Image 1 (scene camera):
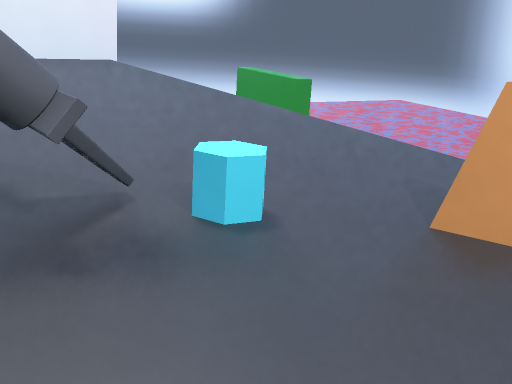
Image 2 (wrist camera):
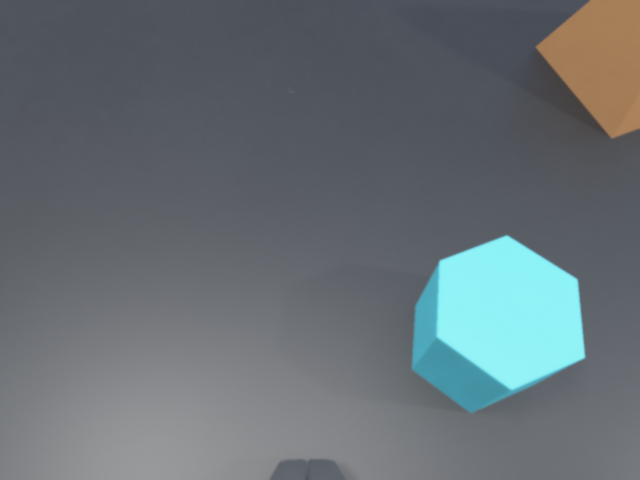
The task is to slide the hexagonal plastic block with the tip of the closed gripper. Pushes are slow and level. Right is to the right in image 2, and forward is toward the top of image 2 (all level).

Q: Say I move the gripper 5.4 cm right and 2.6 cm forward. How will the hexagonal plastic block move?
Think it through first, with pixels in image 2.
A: The push goes from (307, 465) to (503, 363).
In image 2, it goes mostly right.
The center of mass is at (488, 328). Projected to the push's height, it's at (478, 337).
The push's line passes below the center of mass.
Pushing right, below the center of mass, turns it counterclockwise.
Answer: It slides, and turns counterclockwise by about 40° (seen from above).

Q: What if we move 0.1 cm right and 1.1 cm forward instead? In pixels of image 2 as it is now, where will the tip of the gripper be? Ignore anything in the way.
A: (312, 419)
